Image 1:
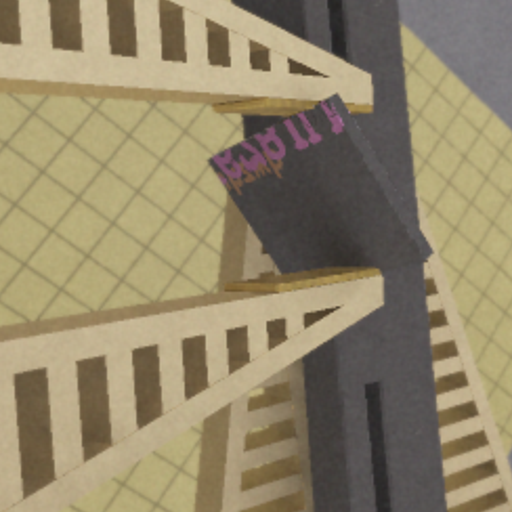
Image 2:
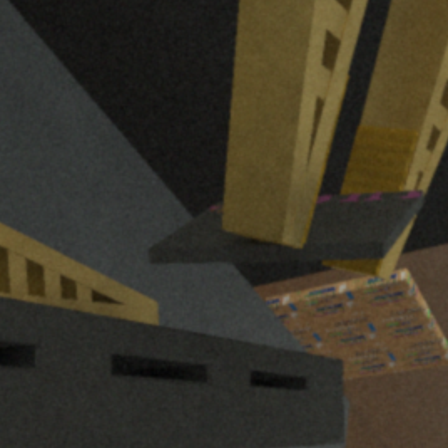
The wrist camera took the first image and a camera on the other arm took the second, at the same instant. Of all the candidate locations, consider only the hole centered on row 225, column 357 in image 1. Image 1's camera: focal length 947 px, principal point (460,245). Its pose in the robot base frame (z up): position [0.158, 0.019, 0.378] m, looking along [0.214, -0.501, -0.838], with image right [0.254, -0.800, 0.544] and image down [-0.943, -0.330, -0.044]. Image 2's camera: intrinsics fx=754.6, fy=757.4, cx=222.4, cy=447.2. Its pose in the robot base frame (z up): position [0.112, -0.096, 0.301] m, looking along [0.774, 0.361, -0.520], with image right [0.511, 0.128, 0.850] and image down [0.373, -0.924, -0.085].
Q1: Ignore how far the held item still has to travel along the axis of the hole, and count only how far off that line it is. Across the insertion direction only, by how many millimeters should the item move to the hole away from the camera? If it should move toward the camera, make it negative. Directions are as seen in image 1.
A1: +20 mm

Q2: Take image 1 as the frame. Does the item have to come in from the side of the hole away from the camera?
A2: No

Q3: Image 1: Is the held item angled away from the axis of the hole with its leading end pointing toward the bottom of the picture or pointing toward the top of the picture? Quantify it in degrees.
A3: Down, 6°

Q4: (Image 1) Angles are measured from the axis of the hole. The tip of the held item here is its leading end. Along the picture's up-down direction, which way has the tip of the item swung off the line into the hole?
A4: Downward

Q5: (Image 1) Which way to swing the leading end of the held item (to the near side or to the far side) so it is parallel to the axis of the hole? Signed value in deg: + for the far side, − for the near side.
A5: 5

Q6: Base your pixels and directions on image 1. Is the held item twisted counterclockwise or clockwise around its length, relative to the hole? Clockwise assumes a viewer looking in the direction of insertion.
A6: Counterclockwise

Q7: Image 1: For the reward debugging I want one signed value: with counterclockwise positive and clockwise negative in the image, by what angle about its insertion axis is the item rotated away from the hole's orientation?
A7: 29°

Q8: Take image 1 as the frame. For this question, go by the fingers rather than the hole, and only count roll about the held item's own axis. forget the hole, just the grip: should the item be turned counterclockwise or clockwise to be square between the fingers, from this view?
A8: clockwise

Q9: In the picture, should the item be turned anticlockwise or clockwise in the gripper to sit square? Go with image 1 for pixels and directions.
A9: clockwise
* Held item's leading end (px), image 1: (255,224)
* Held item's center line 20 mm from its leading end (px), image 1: (329,197)
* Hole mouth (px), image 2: (166,369)
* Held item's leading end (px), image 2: (186,230)
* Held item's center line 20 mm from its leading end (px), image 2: (317,225)
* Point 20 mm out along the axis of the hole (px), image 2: (288,361)
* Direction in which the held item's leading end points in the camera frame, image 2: [-0.91, -0.08, 0.42]
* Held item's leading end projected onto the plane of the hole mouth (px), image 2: (168,233)
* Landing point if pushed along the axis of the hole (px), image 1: (246,226)
